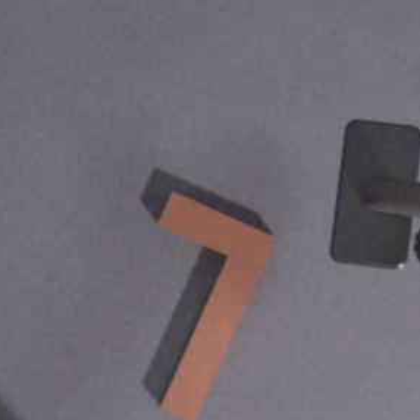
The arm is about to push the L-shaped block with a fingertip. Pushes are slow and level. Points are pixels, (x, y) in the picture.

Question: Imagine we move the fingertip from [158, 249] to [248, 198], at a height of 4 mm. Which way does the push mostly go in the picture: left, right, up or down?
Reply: right

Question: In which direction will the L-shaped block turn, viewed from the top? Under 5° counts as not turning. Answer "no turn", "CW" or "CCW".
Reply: CW
